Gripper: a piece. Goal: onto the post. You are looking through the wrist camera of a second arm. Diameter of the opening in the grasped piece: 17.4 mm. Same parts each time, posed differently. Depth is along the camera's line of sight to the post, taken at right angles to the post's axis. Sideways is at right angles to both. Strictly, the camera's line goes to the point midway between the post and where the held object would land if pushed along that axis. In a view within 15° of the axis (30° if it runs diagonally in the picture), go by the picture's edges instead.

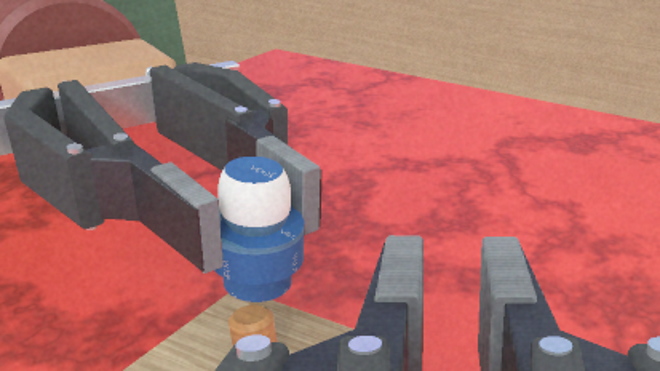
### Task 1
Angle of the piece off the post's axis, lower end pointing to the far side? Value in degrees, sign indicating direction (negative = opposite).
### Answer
5

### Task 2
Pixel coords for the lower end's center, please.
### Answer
[258, 281]

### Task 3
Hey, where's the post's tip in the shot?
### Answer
[250, 314]

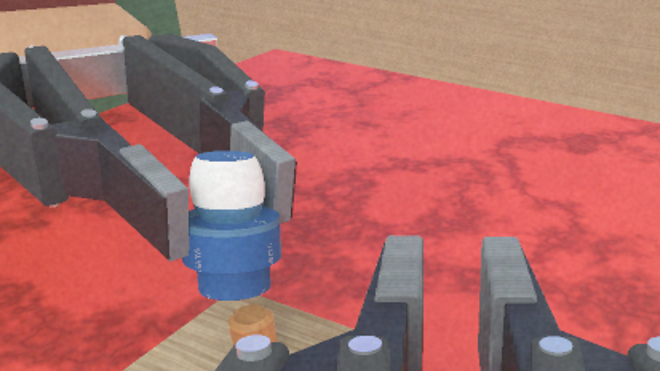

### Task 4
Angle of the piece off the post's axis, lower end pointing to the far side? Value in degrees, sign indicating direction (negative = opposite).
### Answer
-12

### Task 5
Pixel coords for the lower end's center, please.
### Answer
[235, 287]

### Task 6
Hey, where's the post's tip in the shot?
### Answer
[250, 314]

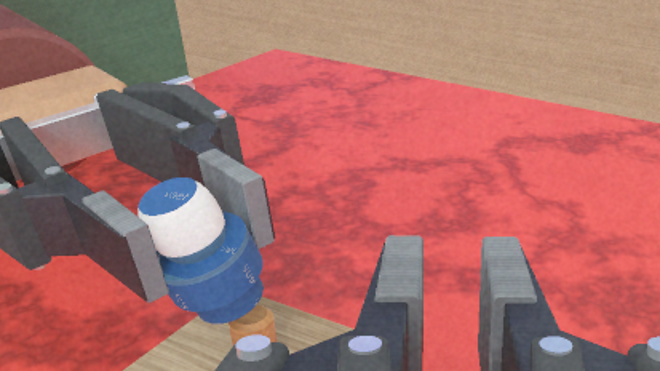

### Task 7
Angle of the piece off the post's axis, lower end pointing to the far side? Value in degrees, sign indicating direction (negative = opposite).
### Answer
6

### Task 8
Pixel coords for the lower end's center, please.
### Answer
[230, 298]

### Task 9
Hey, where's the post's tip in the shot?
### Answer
[250, 314]

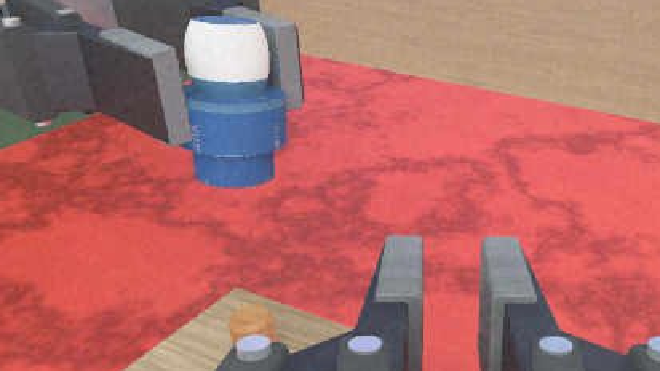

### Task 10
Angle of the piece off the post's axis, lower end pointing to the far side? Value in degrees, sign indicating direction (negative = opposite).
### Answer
-6

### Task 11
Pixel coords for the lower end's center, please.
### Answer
[235, 175]

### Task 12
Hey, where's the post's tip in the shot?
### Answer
[250, 314]

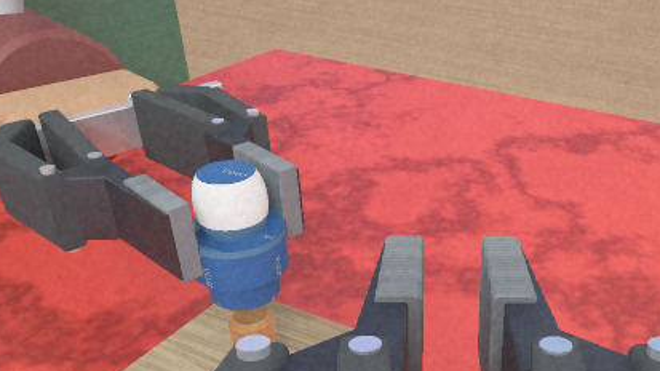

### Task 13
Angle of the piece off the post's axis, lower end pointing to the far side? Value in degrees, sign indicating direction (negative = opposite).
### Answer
0

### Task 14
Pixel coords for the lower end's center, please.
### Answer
[246, 290]

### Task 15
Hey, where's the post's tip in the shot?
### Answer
[250, 314]

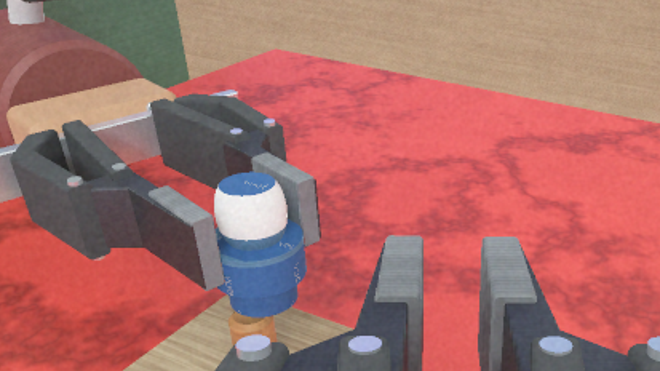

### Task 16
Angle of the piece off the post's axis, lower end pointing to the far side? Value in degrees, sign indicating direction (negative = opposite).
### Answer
-1

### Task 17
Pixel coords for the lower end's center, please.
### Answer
[264, 298]

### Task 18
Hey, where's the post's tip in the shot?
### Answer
[250, 314]

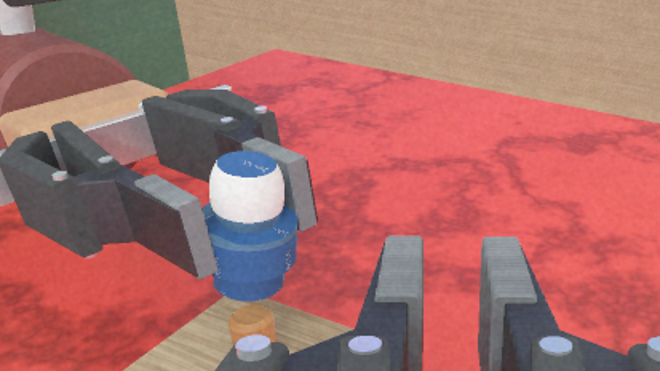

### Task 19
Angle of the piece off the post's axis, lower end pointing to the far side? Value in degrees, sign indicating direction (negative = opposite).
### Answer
4

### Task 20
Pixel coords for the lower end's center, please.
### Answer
[249, 281]

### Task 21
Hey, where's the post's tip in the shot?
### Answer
[250, 314]

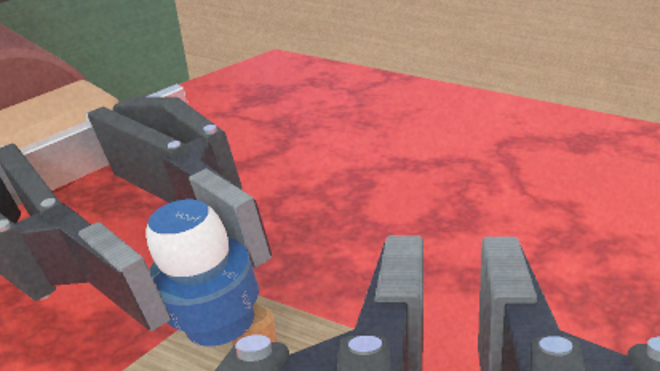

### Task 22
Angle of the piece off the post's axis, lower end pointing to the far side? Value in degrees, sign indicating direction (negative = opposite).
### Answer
5

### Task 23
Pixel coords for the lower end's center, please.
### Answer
[220, 321]

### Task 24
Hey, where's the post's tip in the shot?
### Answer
[250, 314]
